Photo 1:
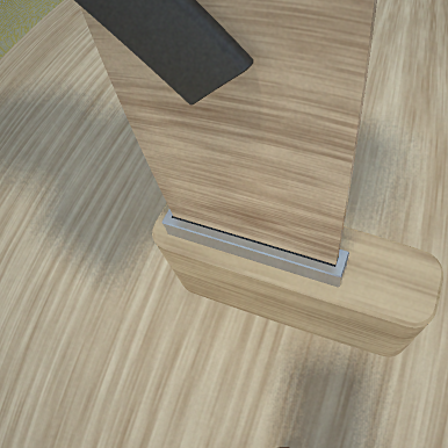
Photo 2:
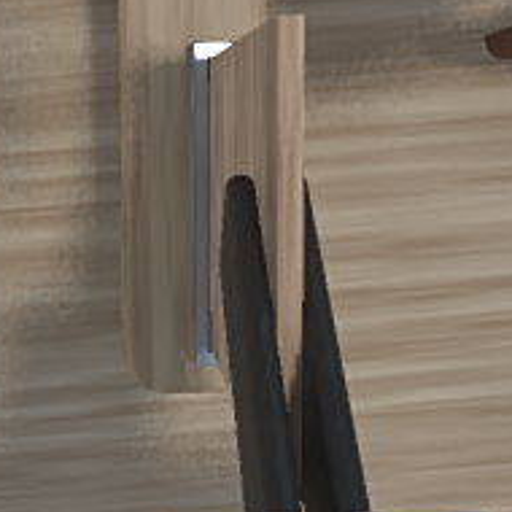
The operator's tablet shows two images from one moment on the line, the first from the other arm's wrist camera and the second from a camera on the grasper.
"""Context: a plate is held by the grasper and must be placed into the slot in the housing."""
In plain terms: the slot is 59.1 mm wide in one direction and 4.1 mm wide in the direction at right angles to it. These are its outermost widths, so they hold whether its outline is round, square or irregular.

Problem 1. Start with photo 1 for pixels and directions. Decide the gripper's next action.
It's lined up and straight, so slide it straight in.
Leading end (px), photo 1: [251, 235]
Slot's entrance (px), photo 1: [250, 235]
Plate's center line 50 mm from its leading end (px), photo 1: [227, 123]
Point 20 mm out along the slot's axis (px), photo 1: [242, 200]
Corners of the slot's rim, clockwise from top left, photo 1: [176, 208], [339, 256], [335, 267], [171, 217]
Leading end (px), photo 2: [218, 205]
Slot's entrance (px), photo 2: [218, 206]
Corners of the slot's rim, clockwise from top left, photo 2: [208, 56], [228, 56], [229, 352], [209, 352]
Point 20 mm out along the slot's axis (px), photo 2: [229, 215]
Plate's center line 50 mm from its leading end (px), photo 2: [248, 230]
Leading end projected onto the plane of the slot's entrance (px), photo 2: [218, 205]
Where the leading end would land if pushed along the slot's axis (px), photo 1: [251, 235]
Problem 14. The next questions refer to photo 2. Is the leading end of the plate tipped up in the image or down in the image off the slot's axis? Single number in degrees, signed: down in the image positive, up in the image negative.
0
